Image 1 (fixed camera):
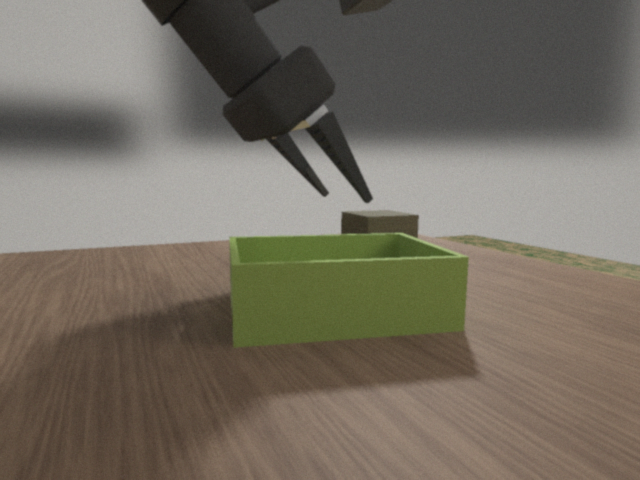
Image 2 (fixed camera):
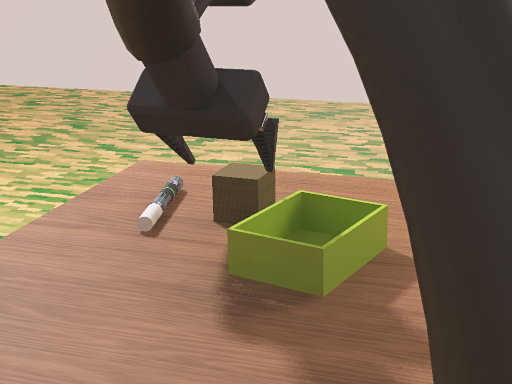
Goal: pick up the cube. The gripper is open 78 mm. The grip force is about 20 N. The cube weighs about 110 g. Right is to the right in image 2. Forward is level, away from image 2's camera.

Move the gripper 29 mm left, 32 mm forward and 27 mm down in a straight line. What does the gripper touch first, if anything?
The cube
